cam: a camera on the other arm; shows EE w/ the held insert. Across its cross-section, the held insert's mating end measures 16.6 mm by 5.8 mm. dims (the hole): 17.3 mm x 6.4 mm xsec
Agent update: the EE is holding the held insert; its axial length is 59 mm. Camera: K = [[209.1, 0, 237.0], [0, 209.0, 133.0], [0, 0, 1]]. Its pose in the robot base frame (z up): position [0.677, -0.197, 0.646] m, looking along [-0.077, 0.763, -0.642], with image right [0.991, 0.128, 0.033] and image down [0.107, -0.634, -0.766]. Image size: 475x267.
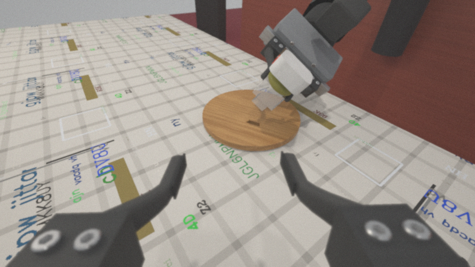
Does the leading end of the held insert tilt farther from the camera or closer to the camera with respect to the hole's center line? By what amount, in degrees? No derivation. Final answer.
5° farther

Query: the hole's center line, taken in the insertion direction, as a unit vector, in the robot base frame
[0.00, 0.00, -1.00]

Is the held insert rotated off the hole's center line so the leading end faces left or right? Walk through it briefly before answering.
Leading end at [257, 105]
50 mm back along its center line: [290, 73]
If it were straight, that would be at [262, 60]
The difference has a component of 29.7 px right
At about 1.05 px/mm, that's 29.7 / 1.05 = 28.3 mm
Its rear end leans asin(28.3 / 50) = 34° that way, so its leading end points left
Answer: left

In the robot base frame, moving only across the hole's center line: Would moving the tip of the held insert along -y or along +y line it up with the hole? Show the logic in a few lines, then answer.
Move right ≈ -2.1 mm, along [1.00, 0.00, 0.00]
Move farther from the camera ≈ 4.1 mm, along [0.00, 1.00, 0.00]
y: -2.1 × 0.0 + 4.1 × 1.0 = 4.1 mm
Answer: +y

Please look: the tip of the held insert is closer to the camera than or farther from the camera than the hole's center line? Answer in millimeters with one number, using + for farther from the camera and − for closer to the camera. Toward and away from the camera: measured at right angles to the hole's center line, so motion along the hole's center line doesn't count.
-4.1

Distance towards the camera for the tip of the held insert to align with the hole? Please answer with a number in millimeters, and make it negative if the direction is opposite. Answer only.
-4.1

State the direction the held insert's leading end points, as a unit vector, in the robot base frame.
[-0.56, 0.07, -0.82]

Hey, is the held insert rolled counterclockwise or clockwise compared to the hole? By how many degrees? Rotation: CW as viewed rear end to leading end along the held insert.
Hard to tell from this view: probably between 5° clockwise and 24° counterclockwise. I'd look again from closer, or from another side.
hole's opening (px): [253, 122]
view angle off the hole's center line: 53°
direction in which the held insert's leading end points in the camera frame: [-0.58, 0.53, 0.62]
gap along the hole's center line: 27.5 mm
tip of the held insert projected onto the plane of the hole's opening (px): [255, 124]
